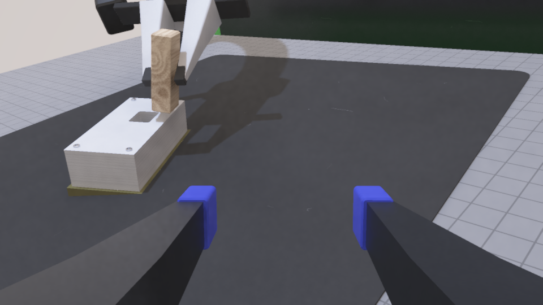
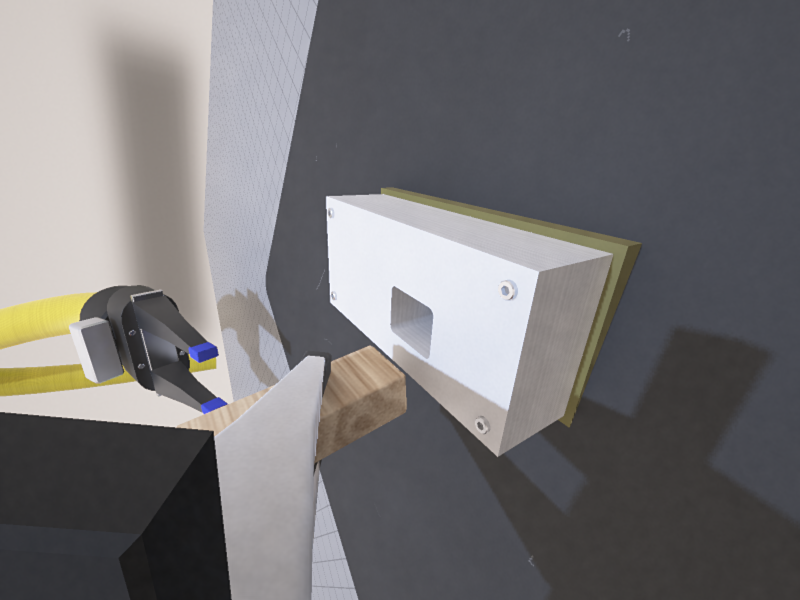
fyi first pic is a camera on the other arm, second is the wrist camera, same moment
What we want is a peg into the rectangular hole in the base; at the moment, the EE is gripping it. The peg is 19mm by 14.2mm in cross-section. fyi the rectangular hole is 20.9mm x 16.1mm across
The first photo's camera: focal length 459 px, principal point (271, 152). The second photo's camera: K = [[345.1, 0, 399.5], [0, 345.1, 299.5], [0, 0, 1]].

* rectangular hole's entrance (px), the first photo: (144, 116)
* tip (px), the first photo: (165, 108)
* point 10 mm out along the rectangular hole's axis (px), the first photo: (142, 103)
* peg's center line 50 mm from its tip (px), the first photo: (165, 39)
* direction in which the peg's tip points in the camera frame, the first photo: [-0.10, 0.90, 0.43]
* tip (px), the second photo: (389, 376)
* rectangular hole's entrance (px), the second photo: (409, 321)
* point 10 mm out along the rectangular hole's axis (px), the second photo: (380, 329)
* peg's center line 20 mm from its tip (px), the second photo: (329, 405)
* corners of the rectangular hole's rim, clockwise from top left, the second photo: (391, 284), (434, 310), (429, 361), (390, 329)
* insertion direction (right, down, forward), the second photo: [0.83, -0.19, 0.52]
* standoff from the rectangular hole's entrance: 6.9 mm
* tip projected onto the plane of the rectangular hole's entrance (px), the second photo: (408, 369)
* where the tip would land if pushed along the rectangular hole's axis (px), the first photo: (166, 117)
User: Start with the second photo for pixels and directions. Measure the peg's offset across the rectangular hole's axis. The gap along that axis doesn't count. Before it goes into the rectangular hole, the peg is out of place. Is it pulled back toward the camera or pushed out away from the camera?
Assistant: Pushed out
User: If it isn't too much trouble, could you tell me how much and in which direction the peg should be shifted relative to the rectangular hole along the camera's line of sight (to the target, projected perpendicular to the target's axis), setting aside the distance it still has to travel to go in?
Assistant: 9.4 mm toward the camera
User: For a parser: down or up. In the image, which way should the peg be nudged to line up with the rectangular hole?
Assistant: up
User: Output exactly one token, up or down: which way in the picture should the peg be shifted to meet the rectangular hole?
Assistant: up
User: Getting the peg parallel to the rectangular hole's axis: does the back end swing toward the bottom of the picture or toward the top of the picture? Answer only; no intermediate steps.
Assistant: up
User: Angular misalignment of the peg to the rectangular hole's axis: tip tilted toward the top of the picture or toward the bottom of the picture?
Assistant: up
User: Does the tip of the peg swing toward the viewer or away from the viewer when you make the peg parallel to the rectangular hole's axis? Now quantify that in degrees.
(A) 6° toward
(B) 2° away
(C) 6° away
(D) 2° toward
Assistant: B
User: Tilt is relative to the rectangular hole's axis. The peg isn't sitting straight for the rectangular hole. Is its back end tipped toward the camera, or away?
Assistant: Away
